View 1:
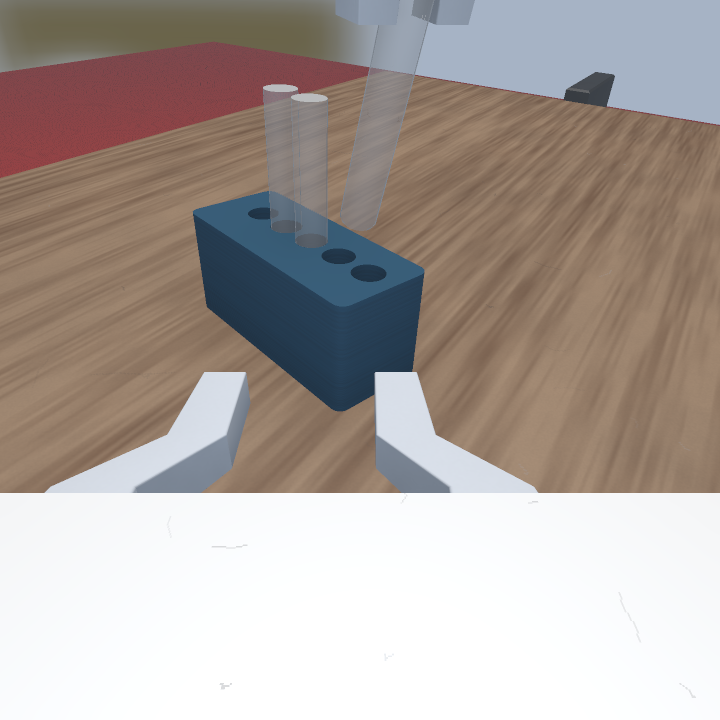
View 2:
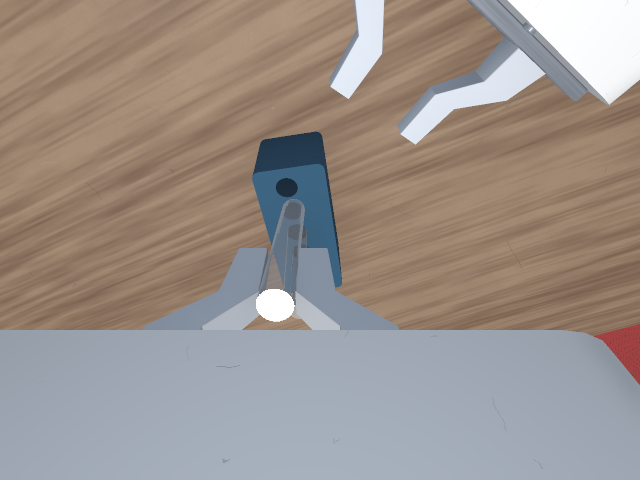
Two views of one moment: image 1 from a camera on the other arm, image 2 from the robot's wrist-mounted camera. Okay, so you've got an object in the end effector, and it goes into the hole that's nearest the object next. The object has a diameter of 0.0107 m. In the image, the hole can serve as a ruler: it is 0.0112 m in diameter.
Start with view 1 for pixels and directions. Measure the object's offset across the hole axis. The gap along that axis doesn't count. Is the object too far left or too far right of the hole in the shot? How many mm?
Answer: Left, 4.0 mm

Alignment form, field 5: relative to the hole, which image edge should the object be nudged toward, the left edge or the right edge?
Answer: Right edge

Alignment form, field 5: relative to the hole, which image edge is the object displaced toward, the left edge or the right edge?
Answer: Left edge

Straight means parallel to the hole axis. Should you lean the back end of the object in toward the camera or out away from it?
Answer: away

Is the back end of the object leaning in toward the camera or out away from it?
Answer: toward

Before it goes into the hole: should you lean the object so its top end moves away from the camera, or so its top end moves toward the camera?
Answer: away

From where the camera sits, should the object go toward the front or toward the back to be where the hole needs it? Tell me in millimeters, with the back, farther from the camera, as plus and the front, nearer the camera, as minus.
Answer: +1.1 mm

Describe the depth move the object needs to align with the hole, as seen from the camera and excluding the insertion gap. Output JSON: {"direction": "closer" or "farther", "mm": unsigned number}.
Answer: {"direction": "farther", "mm": 1.1}

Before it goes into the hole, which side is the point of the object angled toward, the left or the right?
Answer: It's angled toward the left.

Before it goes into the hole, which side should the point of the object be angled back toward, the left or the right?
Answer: It should be angled back toward the right.
